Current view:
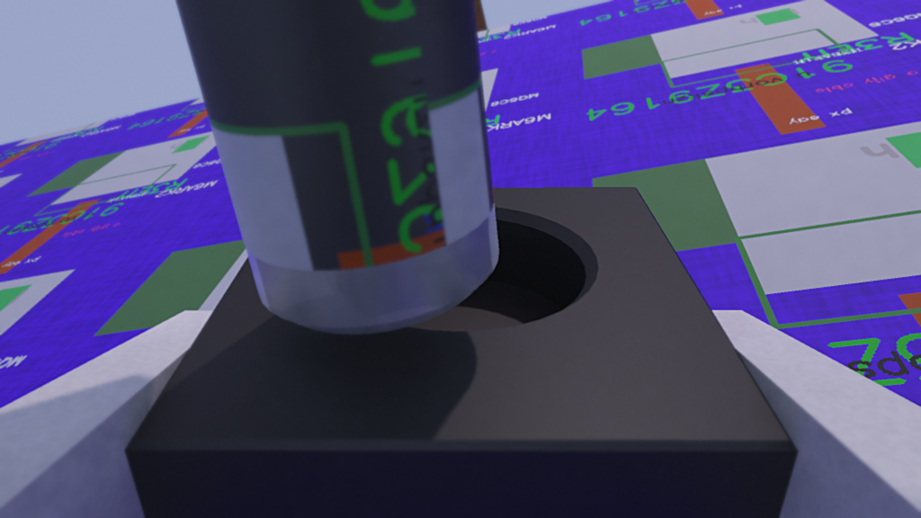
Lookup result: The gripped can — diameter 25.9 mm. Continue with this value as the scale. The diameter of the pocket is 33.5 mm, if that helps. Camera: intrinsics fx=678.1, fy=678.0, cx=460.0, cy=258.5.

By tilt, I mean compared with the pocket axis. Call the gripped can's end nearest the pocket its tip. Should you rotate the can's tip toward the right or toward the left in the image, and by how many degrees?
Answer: Toward the left, 6°
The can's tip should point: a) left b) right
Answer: a
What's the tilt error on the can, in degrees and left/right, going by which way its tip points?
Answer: 6° right
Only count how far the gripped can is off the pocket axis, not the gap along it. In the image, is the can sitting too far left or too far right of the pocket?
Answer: Left
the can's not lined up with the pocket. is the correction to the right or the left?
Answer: to the right
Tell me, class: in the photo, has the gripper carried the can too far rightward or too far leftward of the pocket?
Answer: It has carried it too far leftward.
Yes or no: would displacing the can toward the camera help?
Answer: No
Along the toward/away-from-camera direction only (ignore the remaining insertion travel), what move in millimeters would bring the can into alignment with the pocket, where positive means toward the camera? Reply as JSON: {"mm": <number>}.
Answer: {"mm": -15.6}
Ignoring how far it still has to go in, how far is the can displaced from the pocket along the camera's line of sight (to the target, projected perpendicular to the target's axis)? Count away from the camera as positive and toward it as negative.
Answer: -15.6 mm
